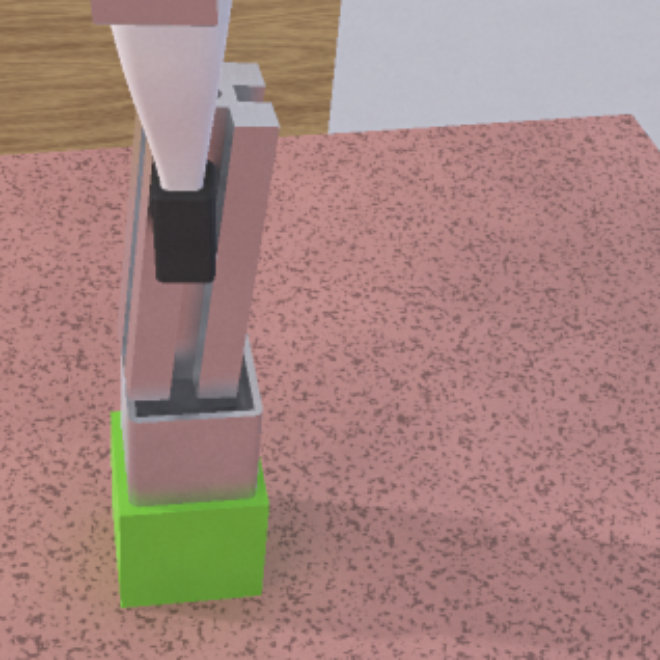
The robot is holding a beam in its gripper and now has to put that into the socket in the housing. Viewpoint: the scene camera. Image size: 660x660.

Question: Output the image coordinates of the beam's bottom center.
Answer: (175, 363)

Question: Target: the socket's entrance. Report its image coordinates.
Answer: (190, 373)

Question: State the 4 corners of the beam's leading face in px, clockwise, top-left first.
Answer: (116, 330), (218, 328), (236, 397), (128, 401)

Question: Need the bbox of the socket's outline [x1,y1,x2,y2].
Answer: [128, 333, 255, 417]

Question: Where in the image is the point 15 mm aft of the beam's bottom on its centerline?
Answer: (183, 302)

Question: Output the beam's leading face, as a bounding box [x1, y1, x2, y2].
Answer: [116, 328, 236, 401]

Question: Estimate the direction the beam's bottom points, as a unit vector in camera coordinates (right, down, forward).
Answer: [-0.18, 0.76, 0.63]

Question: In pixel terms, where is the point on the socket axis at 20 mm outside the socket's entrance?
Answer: (192, 292)

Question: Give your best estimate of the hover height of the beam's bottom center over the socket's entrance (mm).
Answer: 2 mm

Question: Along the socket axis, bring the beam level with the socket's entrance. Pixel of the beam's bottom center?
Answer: (175, 369)

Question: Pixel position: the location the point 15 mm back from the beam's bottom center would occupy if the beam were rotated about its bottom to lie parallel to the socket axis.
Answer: (176, 302)

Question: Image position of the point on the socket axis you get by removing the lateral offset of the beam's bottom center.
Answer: (190, 368)

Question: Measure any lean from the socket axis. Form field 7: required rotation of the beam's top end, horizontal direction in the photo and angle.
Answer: Left, 4.3°

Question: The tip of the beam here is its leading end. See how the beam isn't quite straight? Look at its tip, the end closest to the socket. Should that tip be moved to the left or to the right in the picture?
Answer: Right

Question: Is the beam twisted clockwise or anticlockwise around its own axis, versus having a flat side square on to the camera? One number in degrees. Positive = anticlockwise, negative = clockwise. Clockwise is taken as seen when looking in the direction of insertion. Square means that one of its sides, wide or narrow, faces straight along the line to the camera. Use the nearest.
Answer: 12.6

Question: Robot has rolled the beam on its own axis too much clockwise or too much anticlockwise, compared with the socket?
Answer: anticlockwise

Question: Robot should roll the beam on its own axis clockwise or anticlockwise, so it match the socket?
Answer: clockwise

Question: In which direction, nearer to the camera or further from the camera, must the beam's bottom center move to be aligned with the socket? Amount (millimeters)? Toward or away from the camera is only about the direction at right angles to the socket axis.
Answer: Nearer, 1 mm

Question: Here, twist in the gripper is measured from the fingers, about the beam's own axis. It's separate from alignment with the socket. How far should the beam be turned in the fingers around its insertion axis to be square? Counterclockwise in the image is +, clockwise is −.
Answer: -10.8°

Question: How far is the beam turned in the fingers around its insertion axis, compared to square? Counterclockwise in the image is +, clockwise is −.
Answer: 10.8°
